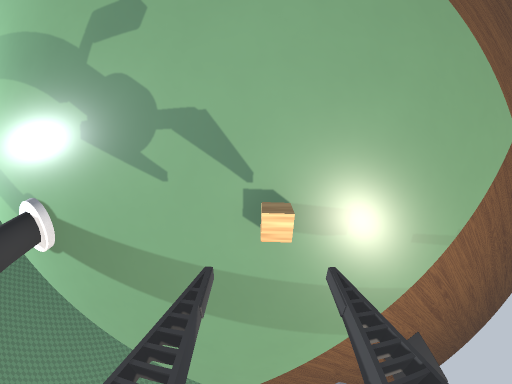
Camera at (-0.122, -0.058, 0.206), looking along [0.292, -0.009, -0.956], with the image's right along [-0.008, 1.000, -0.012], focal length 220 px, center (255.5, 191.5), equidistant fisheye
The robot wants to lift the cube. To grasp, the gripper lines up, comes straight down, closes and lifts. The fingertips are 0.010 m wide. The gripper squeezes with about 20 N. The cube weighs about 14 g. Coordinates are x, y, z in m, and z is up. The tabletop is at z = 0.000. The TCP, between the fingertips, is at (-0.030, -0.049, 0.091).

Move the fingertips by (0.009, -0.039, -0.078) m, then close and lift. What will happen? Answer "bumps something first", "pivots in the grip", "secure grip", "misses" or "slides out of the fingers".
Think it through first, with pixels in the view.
Open fingertips: (191, 230) and (266, 233)
Their height above the table: 0.013 m
Way in: a finger hits the cube at (267, 241).
Answer: bumps something first

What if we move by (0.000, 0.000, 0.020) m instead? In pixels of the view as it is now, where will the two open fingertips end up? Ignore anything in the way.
(208, 292) and (334, 292)

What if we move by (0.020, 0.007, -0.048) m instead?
(232, 257) and (316, 258)

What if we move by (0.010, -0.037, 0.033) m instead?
(148, 311) and (274, 323)

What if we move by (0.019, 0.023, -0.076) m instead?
(251, 241) and (325, 241)

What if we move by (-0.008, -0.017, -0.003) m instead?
(189, 258) and (303, 262)

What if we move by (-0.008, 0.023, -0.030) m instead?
(249, 240) and (344, 239)

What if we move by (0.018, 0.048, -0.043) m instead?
(279, 259) and (359, 256)
